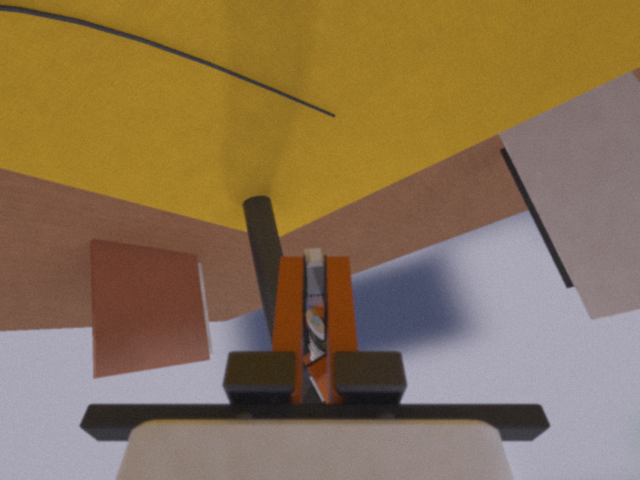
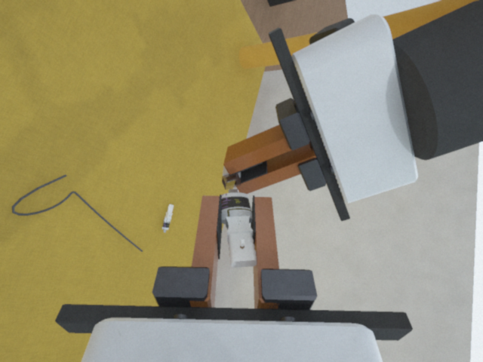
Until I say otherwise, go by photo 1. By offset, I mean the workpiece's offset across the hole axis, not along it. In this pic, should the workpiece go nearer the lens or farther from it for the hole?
Farther
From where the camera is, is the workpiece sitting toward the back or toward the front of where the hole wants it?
front
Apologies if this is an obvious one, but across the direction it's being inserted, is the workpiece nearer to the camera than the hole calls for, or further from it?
nearer
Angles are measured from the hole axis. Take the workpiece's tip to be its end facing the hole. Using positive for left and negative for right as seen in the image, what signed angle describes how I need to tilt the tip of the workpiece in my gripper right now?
-4°
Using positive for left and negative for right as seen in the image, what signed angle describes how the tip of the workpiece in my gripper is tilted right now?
4°
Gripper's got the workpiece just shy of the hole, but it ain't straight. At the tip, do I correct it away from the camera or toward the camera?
Toward
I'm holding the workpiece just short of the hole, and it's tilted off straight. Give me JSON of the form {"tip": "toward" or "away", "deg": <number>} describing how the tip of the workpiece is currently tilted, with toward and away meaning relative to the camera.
{"tip": "away", "deg": 5}
